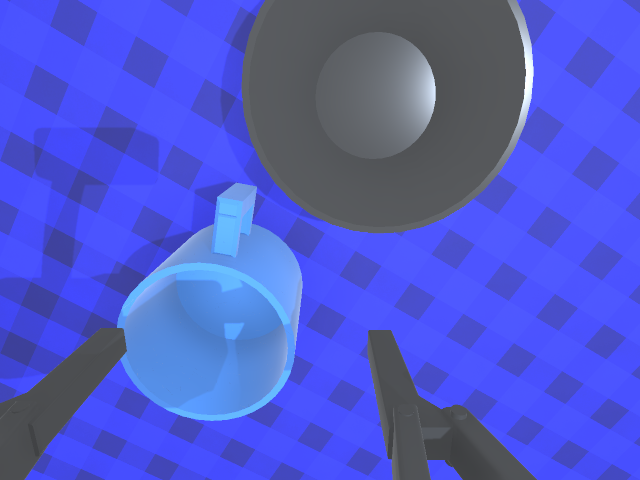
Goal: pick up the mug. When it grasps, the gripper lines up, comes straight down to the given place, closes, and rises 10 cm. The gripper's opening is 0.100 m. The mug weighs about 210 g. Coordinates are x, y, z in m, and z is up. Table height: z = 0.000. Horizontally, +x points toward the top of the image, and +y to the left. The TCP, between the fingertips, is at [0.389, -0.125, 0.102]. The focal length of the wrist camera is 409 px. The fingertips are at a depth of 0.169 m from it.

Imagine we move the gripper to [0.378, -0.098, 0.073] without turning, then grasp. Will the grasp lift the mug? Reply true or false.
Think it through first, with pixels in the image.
Open fingertips: [100, 329] and [305, 330]
Their height above the table: 0.073 m
Way in: clear.
The fingers overlap it by 0.005 m from their tips.
Width at the pads: 0.084 m
Once gripped, the pads press on it about 10° from head-on.
Weight: about 210 g
Center of mass: [228, 296], 0.001 m horizontally from the middle of where it's gripped
The pads can hold that.
Answer: true

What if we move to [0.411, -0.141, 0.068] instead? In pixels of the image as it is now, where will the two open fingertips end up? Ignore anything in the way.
[186, 261] and [396, 262]

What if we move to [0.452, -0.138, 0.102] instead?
[138, 188] and [409, 189]

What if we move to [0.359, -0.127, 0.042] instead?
[184, 332] and [358, 333]

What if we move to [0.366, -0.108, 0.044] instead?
[148, 323] and [325, 324]
